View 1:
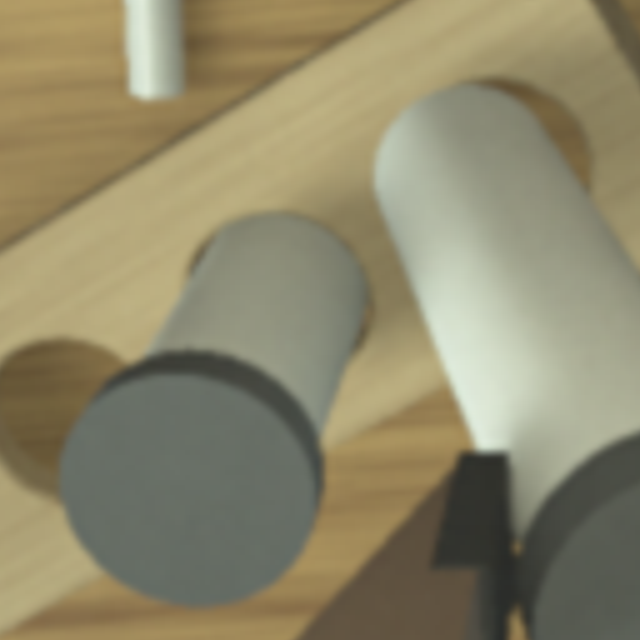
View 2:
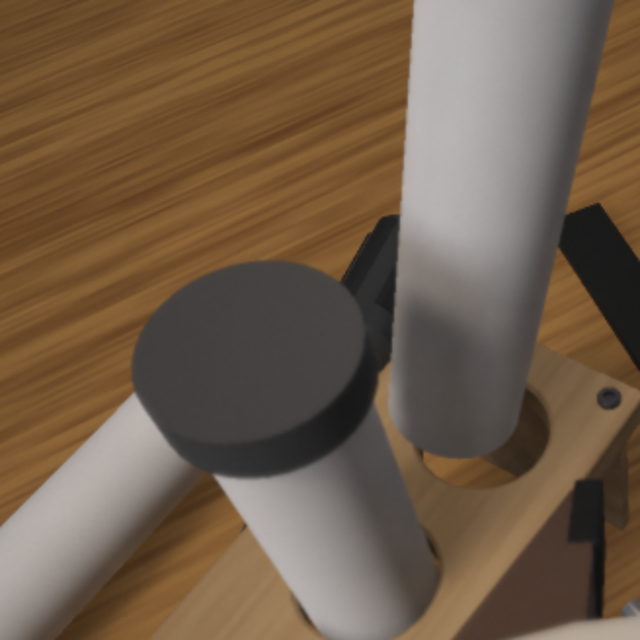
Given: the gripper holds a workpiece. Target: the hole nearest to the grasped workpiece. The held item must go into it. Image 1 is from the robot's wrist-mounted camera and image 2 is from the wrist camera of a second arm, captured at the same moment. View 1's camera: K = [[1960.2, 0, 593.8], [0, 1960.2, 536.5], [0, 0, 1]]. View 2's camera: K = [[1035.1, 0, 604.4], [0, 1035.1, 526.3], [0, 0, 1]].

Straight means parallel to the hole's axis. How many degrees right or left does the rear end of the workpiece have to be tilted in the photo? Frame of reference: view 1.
14° left.
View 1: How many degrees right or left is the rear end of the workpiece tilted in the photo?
14° right.
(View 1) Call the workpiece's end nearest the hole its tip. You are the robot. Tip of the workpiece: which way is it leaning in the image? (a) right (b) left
b
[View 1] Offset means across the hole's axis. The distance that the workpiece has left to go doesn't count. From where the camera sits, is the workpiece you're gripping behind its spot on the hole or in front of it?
In front
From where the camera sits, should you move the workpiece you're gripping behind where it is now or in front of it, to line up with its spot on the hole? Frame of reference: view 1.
Behind
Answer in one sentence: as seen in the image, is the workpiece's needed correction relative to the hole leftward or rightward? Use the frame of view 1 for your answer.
Its needed correction is rightward.
